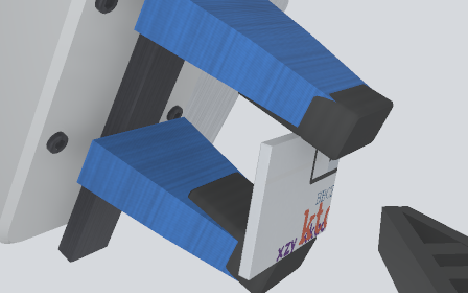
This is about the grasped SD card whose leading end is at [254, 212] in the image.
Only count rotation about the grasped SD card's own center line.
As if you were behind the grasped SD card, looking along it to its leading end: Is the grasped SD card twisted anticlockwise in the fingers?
no
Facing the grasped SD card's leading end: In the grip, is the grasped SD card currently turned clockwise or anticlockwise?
anticlockwise
